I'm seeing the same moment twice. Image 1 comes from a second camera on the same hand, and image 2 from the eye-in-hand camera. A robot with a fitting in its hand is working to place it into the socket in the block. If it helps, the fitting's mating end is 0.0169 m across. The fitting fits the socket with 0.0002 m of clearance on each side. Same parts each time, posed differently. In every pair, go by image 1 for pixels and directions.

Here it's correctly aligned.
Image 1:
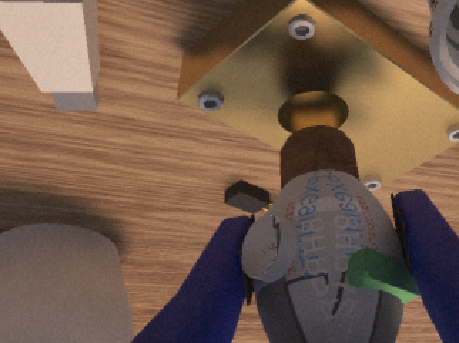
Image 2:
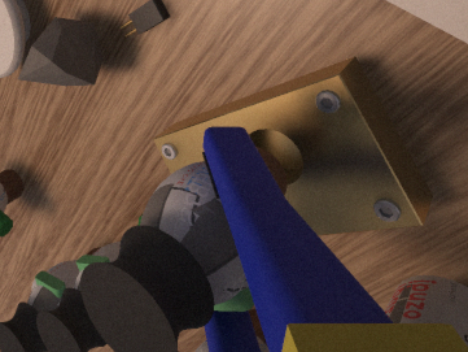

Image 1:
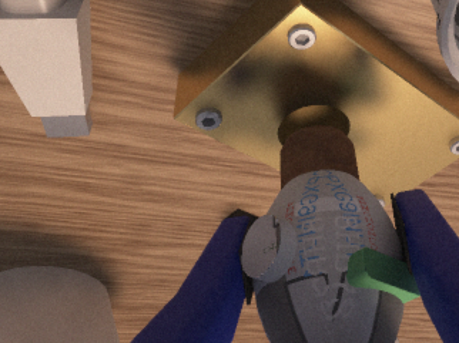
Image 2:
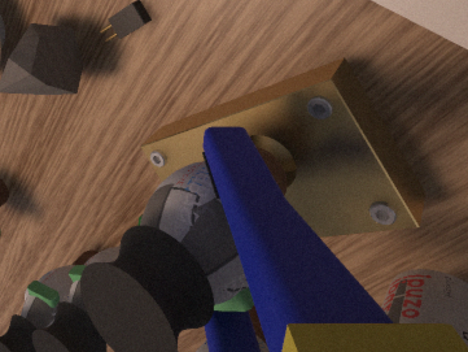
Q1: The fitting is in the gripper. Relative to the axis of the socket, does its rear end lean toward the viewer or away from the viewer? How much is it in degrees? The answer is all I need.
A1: away, 4°
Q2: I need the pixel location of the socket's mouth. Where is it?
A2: (314, 130)
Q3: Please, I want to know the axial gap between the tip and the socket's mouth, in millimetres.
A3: 4 mm

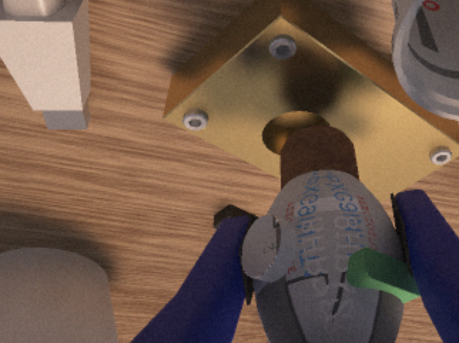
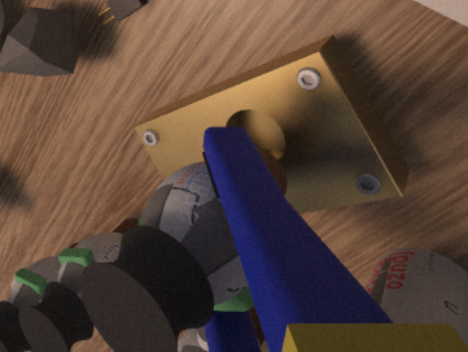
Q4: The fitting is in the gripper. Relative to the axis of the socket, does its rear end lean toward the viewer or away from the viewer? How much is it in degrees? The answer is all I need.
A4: away, 4°
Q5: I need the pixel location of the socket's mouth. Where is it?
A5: (297, 135)
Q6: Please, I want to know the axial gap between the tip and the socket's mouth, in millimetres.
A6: 8 mm
